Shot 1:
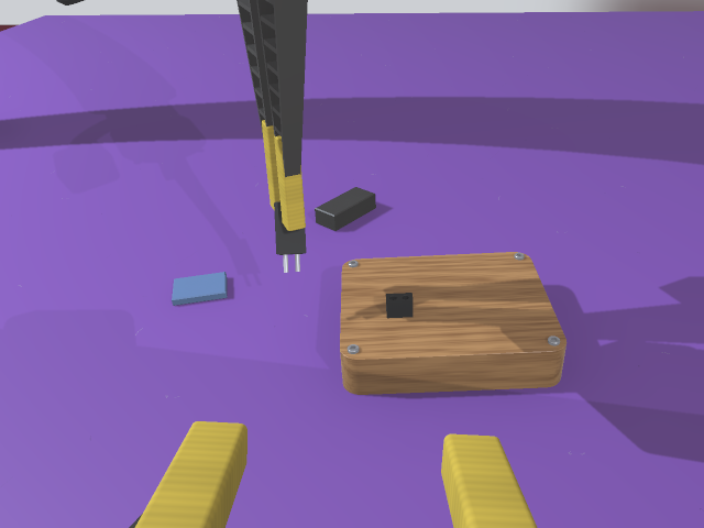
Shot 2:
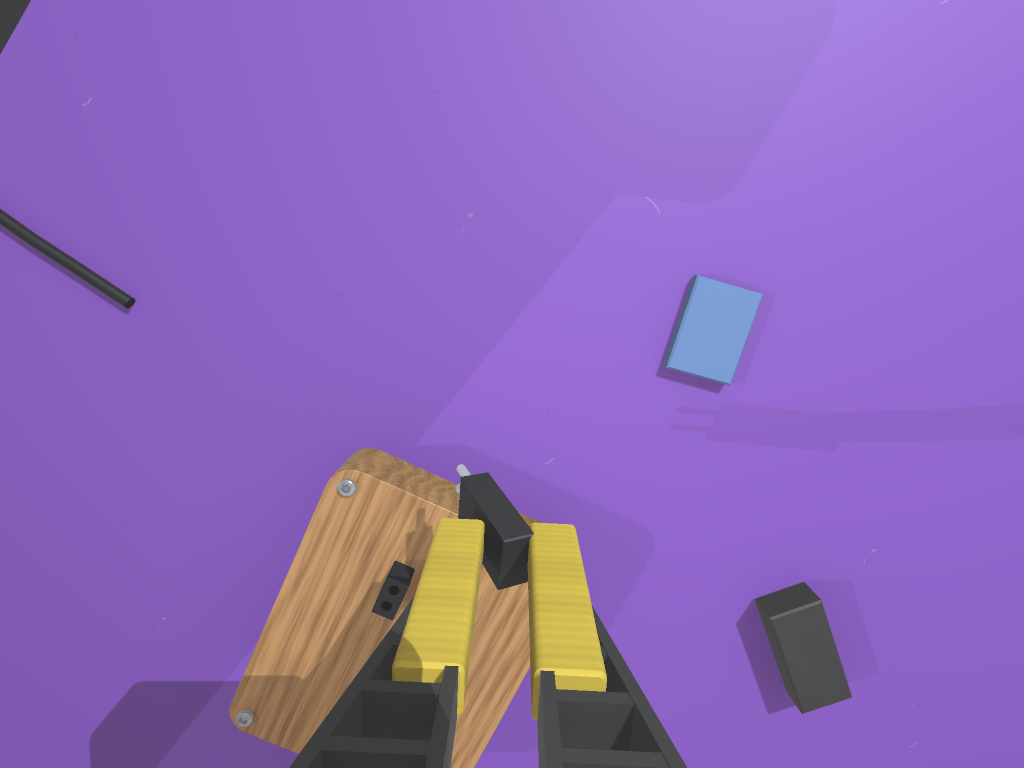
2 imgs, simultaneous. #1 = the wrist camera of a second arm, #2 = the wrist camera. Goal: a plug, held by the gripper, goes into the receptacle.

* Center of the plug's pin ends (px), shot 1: (292, 271)
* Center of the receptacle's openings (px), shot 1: (399, 297)
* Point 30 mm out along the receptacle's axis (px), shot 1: (398, 236)
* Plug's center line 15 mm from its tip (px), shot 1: (290, 235)
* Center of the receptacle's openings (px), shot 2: (390, 598)
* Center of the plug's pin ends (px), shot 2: (460, 477)
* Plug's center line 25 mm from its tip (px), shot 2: (507, 548)
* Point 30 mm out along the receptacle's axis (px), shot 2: (358, 683)
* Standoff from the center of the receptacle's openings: 14.2 mm
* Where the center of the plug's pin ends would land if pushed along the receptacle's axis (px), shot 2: (465, 457)
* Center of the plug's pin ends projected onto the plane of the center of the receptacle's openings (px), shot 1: (295, 299)

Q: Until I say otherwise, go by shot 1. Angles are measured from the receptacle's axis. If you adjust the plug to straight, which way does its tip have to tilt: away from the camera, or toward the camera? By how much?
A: Away from the camera, 28.7 degrees

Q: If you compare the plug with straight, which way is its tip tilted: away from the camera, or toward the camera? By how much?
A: Toward the camera, 28.7 degrees

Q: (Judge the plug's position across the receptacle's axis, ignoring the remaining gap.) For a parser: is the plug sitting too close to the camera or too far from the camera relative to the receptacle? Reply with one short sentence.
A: It is too far from the camera.

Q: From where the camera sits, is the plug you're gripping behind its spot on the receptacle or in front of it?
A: Behind

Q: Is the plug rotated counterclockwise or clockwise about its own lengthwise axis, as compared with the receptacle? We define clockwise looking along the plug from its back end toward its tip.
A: Counterclockwise

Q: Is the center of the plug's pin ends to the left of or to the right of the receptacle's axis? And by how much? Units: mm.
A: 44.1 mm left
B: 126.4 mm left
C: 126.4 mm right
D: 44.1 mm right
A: A
